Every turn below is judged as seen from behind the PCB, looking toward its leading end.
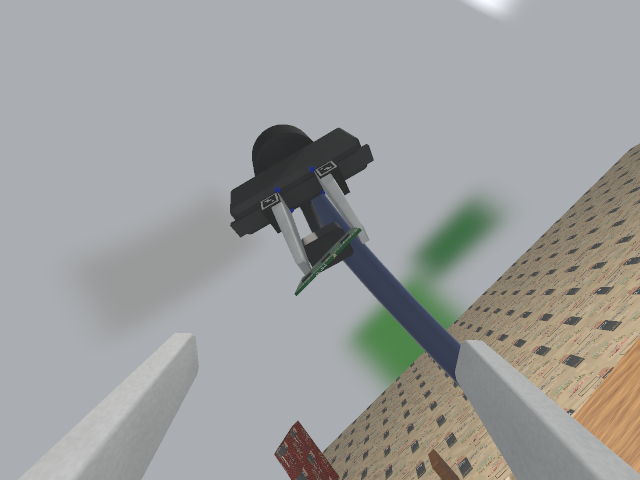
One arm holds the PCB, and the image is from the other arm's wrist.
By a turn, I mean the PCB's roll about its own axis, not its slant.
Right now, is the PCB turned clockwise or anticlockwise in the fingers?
Clockwise

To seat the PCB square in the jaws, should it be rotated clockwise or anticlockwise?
Anticlockwise
